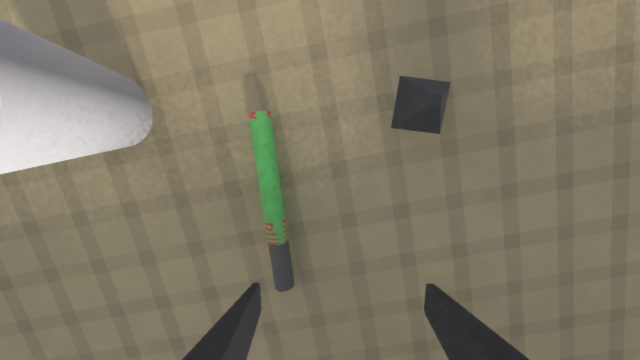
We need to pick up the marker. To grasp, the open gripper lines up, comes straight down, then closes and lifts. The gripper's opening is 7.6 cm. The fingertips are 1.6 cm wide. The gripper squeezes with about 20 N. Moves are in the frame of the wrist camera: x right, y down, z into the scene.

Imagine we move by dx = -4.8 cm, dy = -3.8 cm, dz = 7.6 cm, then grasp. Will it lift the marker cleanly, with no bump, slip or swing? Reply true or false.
true

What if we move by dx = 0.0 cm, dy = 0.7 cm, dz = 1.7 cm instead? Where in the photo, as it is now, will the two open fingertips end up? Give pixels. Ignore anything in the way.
(268, 294) and (411, 294)

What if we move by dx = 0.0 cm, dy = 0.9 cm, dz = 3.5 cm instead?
(274, 283) and (399, 284)
